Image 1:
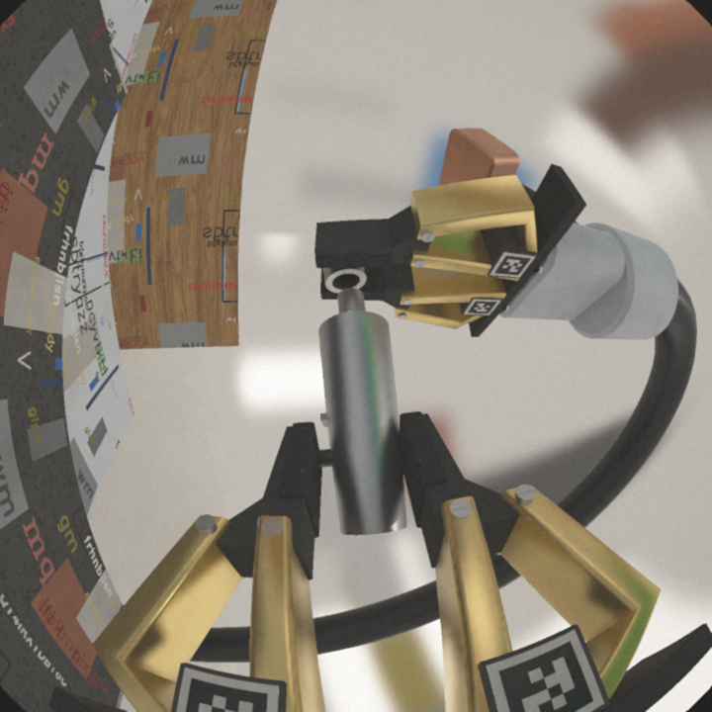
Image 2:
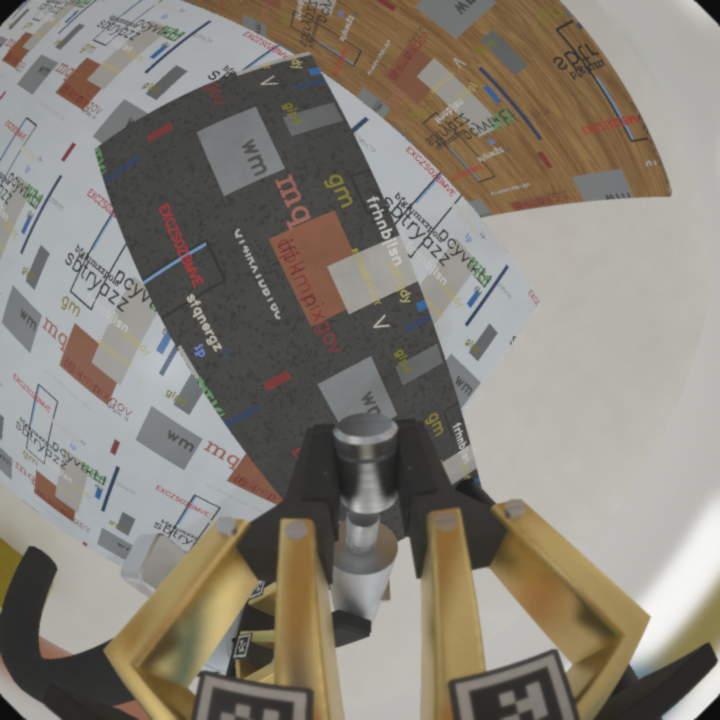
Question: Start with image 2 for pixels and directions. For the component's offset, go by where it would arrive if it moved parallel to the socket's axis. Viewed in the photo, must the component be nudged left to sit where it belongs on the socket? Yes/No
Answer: No
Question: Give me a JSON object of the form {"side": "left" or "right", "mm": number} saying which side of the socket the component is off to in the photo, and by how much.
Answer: {"side": "left", "mm": 2.1}
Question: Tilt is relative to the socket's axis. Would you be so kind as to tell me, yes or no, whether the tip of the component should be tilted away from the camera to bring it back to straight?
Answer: Yes
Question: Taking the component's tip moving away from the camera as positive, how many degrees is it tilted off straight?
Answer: -5°
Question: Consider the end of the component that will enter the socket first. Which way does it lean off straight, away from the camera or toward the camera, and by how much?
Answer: Toward the camera, 5°
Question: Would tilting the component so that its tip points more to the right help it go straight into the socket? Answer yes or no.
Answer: no
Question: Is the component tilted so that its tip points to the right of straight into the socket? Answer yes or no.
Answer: yes
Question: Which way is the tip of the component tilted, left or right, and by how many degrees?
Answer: Right, 6 degrees
